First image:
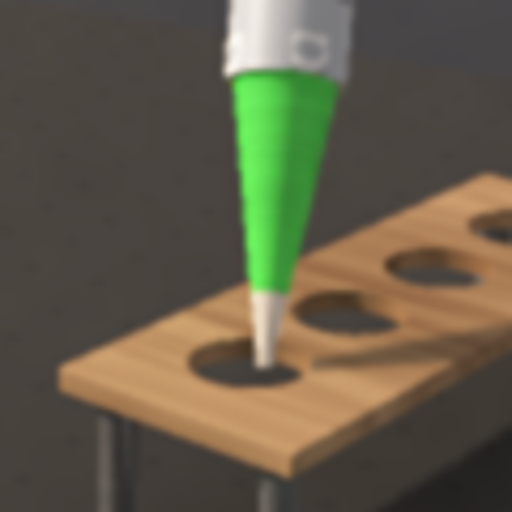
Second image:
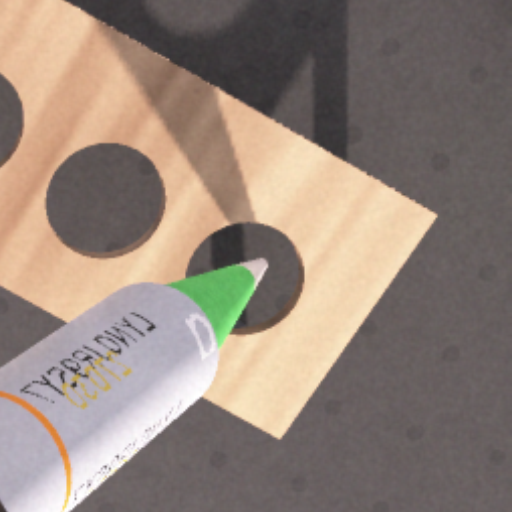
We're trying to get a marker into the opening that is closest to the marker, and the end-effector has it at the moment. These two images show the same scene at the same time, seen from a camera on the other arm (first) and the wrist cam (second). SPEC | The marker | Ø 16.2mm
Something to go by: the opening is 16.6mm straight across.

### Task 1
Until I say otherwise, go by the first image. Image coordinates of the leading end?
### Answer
[264, 366]
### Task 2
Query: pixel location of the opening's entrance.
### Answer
[248, 362]
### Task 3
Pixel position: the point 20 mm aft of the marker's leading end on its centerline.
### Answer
[276, 218]
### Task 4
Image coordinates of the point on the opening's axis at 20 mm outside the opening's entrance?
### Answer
[252, 221]
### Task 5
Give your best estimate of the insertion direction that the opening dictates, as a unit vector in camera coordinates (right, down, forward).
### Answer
[-0.04, 0.91, 0.40]
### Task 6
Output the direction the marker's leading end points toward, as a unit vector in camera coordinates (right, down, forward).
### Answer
[-0.07, 0.99, -0.14]
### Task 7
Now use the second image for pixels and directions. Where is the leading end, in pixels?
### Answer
[262, 263]
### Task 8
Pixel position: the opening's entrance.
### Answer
[244, 279]
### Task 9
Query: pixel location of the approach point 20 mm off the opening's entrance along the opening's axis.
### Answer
[279, 324]
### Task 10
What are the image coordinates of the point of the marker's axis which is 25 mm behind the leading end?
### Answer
[195, 314]
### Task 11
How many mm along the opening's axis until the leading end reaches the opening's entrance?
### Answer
0.6 mm
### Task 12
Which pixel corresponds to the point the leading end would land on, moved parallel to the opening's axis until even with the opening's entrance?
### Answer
[261, 262]
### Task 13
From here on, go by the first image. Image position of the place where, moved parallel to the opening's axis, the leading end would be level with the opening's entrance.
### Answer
[264, 370]
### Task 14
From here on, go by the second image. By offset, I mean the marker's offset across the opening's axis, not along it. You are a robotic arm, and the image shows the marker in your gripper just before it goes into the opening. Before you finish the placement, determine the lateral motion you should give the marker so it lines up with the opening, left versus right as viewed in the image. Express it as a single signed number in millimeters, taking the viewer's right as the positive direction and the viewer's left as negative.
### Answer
-2.1 mm
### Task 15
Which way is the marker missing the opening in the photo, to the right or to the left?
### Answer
It's missing it to the right.
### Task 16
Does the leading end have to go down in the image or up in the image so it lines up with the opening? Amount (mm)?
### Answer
2.5 mm down
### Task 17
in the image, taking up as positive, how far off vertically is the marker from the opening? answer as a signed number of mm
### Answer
+2.5 mm
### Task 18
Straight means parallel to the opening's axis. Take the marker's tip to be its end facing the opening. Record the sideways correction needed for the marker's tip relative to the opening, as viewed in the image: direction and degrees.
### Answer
Left, 32°
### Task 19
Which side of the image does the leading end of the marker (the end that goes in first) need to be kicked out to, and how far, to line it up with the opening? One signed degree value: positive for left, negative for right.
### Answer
32°
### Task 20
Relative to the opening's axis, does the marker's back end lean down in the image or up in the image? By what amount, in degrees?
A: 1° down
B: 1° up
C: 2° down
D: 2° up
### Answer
C
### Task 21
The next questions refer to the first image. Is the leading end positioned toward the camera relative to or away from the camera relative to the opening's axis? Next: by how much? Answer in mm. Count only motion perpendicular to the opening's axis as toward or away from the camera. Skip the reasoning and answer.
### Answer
2.4 mm toward
